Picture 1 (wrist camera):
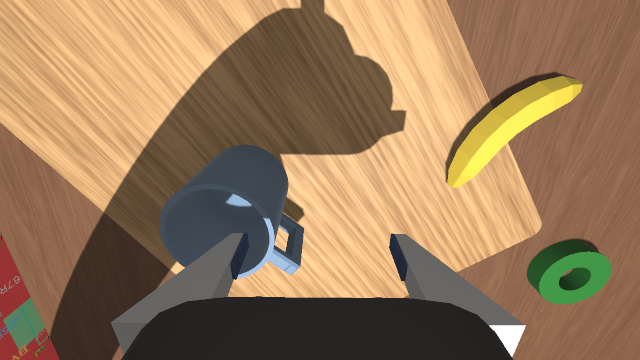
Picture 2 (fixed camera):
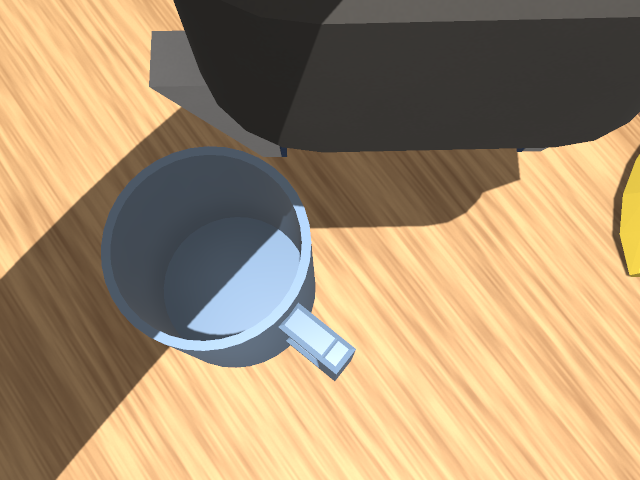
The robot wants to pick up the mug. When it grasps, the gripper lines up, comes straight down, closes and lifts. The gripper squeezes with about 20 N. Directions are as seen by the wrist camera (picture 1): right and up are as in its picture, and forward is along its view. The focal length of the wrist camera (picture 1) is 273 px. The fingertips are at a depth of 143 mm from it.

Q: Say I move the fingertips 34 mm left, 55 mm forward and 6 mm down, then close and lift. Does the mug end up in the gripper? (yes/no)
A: yes

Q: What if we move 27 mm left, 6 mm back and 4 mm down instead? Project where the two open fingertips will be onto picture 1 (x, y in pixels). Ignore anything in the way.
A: (191, 249) and (338, 251)

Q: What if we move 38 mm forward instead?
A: (263, 226) and (375, 227)
